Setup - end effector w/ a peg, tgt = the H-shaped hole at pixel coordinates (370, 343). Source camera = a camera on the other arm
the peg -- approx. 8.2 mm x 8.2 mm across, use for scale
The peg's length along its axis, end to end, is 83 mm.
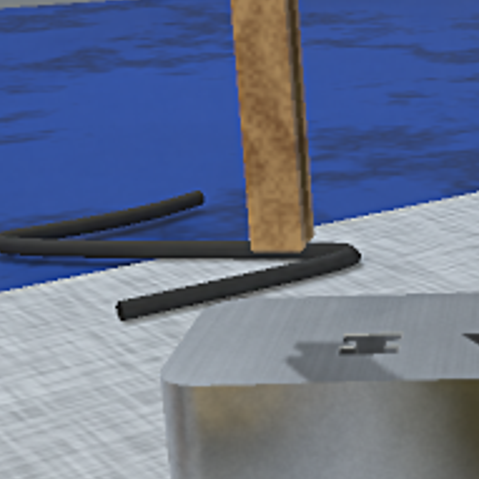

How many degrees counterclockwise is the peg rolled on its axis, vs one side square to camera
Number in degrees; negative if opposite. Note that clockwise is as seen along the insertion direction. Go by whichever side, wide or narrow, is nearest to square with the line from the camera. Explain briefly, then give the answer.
Across its tip, its midline runs from (261, 246) to (305, 246)
Square to the camera, that would run from (260, 247) to (305, 244)
So it's rolled about 16° clockwise
Answer: -16
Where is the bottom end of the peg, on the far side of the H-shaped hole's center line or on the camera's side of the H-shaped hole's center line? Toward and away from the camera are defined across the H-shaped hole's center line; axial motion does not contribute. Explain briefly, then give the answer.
Tip at (283, 246), H-shaped hole at (370, 343)
Gap along the axis ≈ 14.5 mm
Pushed straight in, it lands at (289, 331)
Its miss has a component of 18.9 px away from the camera
Scale that way ≈ 2.1 px/mm
Offset = 18.9 / 2.1 = 9.0 mm
Answer: far side
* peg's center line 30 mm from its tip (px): (269, 60)
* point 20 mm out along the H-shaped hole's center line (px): (363, 222)
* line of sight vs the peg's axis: 74 deg
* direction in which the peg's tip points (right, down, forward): [0.01, 0.96, 0.27]
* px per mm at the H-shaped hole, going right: 6.4
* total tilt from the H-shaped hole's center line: 0 deg
